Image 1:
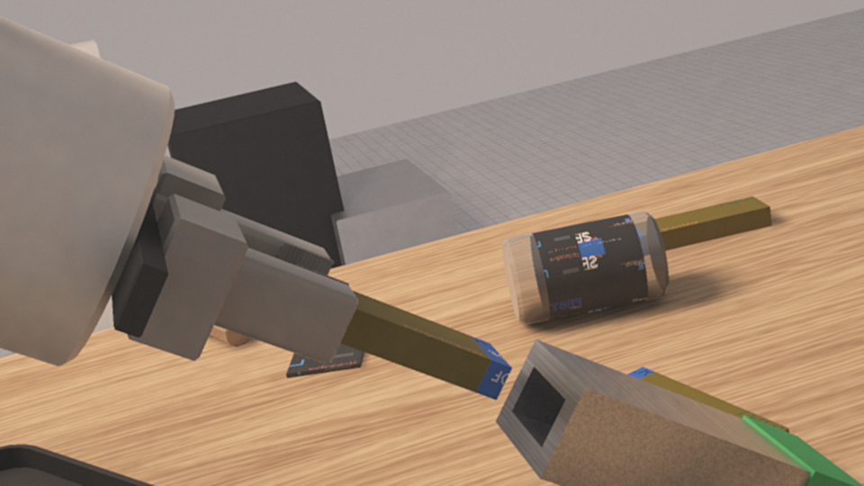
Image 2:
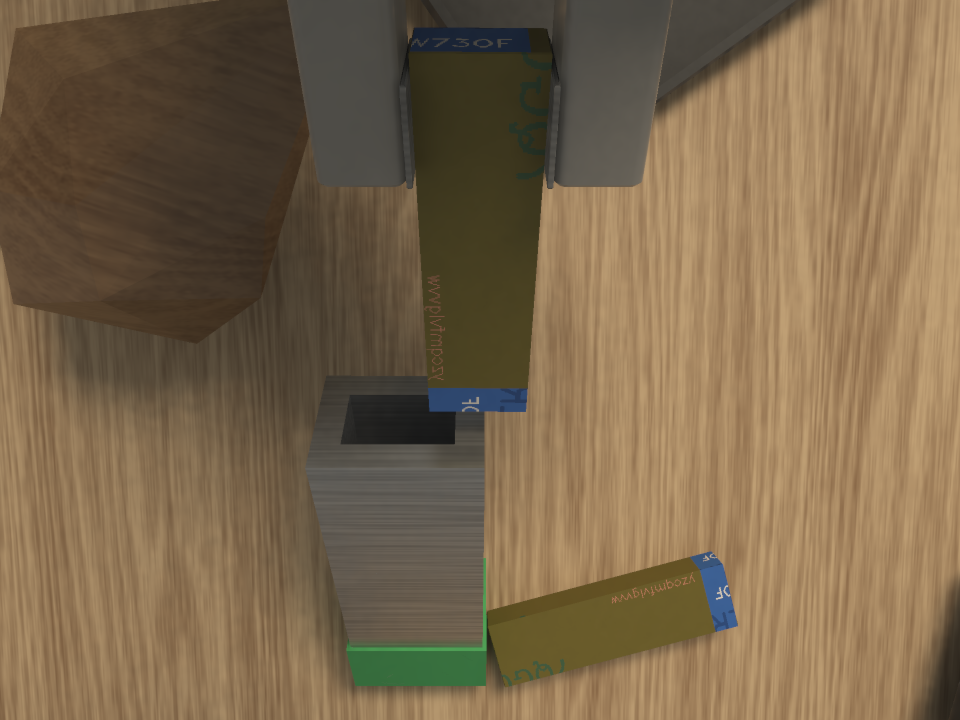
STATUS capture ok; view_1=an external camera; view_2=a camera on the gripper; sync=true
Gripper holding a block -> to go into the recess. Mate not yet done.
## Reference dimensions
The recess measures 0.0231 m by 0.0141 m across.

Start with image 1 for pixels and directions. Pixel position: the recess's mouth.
(537, 405)

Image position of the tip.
(493, 371)

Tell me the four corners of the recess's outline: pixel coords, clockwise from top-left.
(533, 366), (565, 399), (541, 447), (511, 411)

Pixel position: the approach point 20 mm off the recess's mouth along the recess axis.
(473, 382)

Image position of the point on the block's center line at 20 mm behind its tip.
(430, 347)

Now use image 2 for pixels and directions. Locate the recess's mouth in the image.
(400, 418)

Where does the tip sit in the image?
(477, 394)

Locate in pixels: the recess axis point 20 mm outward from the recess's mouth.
(392, 347)

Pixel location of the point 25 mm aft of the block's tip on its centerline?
(478, 295)

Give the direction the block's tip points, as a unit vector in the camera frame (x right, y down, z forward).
[-0.01, 0.74, 0.68]

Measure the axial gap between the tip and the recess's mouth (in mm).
8.0

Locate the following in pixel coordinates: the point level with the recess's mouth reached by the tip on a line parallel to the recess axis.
(477, 421)

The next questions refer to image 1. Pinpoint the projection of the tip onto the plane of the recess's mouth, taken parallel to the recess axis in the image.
(518, 380)

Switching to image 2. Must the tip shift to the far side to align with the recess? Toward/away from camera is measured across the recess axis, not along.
yes

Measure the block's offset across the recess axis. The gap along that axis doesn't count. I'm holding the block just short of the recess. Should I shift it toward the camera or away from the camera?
I should shift it away from the camera.

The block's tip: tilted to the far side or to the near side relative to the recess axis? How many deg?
0 degrees

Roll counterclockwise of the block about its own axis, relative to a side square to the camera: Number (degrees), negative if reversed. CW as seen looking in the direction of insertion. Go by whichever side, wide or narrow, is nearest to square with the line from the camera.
0

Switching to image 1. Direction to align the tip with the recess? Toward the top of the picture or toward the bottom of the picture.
down

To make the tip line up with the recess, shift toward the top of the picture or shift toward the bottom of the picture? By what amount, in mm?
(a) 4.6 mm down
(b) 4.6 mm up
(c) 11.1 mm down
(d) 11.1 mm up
a
